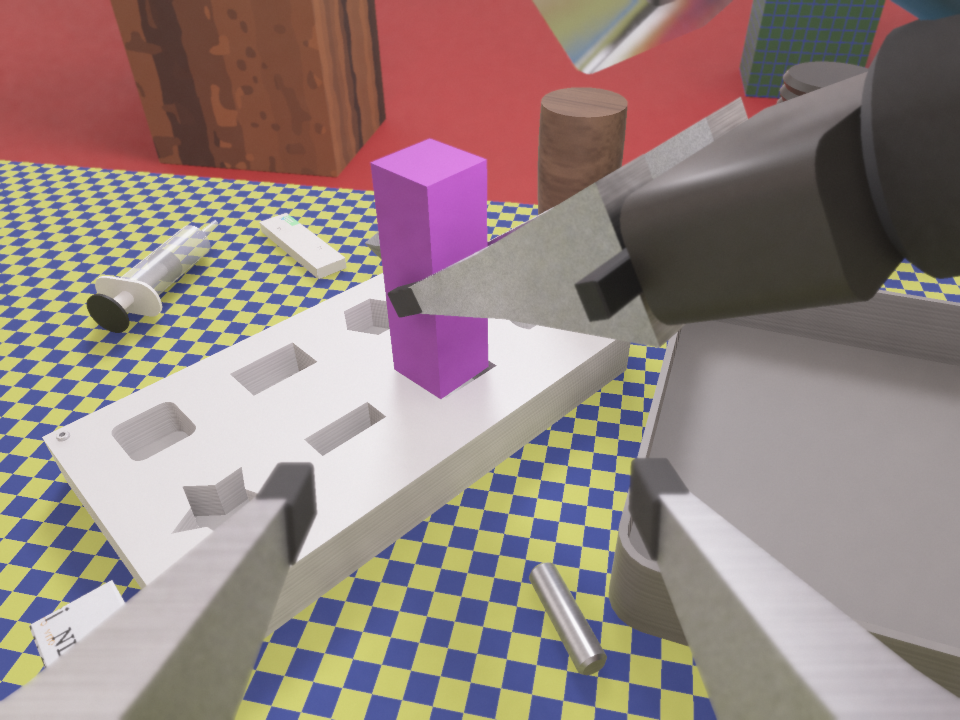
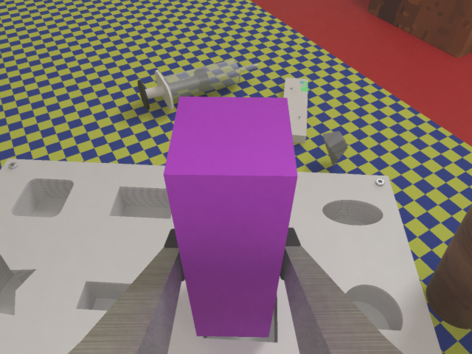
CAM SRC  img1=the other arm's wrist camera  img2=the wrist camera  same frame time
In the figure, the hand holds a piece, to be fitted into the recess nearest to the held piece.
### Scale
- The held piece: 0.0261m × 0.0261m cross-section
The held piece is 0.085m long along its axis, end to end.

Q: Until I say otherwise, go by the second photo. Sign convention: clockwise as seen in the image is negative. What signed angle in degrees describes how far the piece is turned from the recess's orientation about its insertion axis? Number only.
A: 2.6
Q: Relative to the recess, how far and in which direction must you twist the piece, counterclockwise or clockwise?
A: Twist it 2.6° clockwise.
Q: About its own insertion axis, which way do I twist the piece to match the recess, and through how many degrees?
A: Clockwise, through 2.6 degrees.
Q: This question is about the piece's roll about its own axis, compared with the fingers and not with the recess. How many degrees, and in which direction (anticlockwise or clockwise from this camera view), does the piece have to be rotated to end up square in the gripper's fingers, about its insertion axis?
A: 1.8°, anticlockwise
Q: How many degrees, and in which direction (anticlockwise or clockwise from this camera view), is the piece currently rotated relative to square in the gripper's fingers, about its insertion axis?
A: 1.8°, clockwise
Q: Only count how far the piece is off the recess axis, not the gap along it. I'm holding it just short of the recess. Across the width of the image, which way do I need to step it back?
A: To the right.
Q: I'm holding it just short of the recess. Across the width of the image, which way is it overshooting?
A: To the left.
